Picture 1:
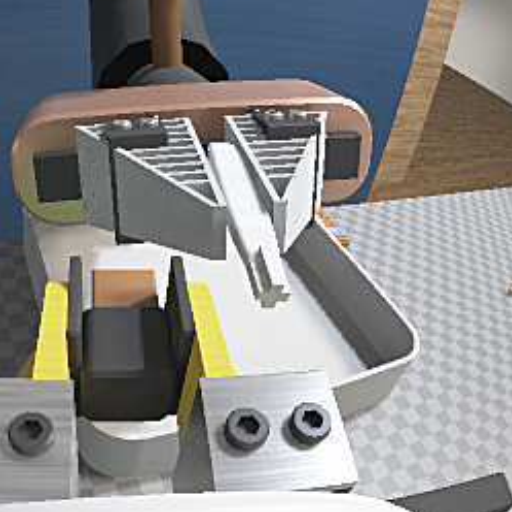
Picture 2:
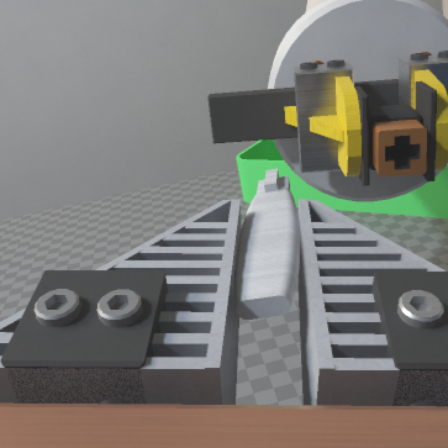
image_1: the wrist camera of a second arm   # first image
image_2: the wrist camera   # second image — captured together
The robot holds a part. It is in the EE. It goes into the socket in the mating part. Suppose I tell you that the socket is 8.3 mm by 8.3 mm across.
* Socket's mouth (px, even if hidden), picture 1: (122, 291)
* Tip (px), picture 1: (273, 296)
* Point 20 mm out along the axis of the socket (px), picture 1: (118, 224)
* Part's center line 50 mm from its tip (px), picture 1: (227, 164)
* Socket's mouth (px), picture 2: (402, 152)
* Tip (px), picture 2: (274, 183)
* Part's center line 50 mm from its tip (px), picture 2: (265, 279)
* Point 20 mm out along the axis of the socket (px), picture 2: (420, 177)
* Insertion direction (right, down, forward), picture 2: [0.05, -0.36, 0.93]
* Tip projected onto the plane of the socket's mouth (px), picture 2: (274, 180)
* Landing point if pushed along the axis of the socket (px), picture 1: (276, 305)

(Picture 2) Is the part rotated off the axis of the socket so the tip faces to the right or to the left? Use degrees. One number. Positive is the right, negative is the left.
+0.2

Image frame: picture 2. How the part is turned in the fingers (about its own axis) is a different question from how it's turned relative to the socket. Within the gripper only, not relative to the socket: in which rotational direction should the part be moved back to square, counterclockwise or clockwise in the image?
Clockwise

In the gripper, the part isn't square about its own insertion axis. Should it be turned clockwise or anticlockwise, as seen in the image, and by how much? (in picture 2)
clockwise, 10.3°

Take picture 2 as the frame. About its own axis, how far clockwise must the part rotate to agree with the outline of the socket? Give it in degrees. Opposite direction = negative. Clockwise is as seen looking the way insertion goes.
+5.6

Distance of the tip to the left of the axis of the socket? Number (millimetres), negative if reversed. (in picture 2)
+31.4

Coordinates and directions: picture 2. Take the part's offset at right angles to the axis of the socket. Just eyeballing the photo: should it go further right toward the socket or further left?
It should go further right.
